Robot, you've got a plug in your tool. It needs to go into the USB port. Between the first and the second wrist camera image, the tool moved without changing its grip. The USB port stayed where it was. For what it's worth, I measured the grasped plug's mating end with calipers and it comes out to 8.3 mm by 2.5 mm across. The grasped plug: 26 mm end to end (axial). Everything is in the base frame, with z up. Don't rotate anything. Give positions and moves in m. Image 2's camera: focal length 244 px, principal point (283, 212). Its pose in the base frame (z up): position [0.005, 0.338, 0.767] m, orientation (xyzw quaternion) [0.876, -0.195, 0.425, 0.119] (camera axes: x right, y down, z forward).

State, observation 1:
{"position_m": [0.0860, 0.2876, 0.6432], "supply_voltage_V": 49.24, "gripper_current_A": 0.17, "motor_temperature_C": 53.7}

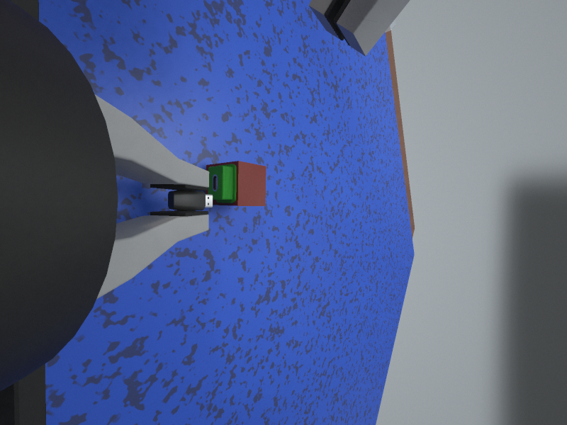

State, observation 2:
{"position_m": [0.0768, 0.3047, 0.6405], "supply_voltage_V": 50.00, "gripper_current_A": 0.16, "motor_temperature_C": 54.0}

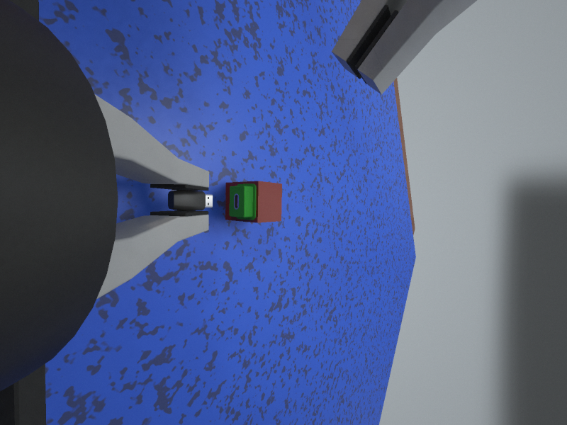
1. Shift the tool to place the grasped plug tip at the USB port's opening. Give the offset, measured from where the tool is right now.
[0.0180, -0.0084, 0.0000]

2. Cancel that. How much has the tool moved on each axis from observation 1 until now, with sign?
[-0.0092, 0.0171, -0.0027]

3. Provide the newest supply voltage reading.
50.00 V

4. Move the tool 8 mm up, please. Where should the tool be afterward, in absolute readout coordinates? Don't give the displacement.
[0.0768, 0.3047, 0.6485]
